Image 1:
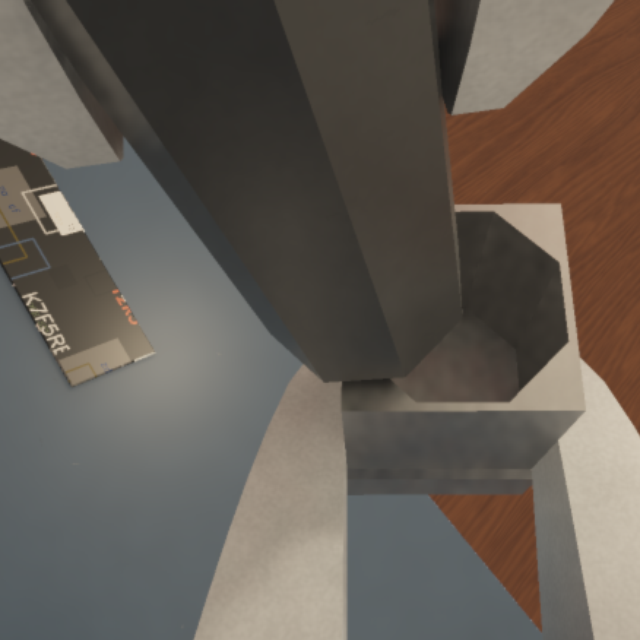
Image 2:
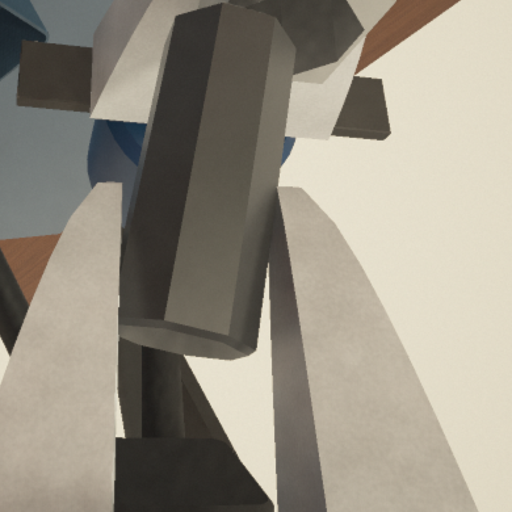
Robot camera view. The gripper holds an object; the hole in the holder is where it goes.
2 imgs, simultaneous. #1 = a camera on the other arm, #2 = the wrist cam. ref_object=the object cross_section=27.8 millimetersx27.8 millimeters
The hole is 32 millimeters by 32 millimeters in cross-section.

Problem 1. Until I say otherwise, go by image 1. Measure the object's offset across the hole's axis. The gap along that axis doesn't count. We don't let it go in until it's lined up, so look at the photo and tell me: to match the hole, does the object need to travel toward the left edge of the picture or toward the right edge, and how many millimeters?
Toward the right edge, 14 mm

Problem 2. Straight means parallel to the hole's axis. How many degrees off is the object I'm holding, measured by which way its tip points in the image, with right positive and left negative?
10°

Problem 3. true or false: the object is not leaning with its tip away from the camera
false
